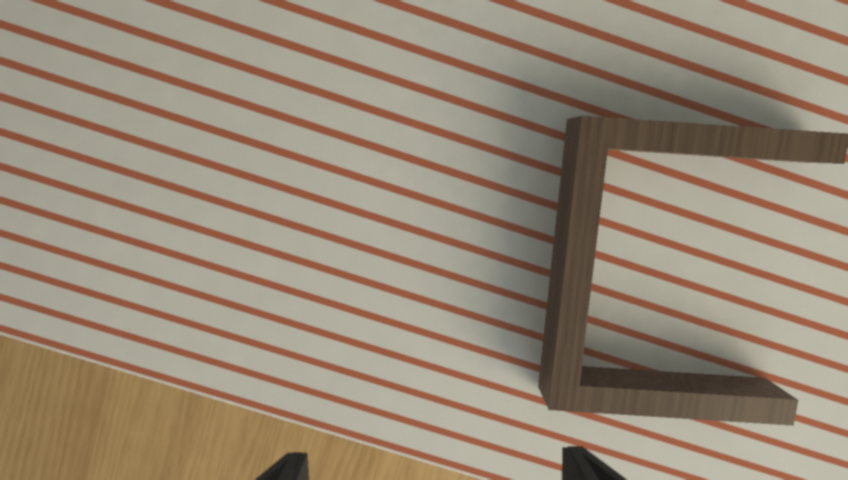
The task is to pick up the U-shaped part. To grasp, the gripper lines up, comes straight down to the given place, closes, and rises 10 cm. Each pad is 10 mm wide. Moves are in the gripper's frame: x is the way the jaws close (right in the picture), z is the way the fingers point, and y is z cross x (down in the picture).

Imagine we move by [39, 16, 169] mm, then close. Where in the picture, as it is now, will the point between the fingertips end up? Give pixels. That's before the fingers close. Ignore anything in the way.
[505, 306]

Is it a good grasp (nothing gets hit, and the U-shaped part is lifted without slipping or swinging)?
No

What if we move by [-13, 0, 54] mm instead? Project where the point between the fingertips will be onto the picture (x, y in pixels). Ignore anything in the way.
[389, 368]
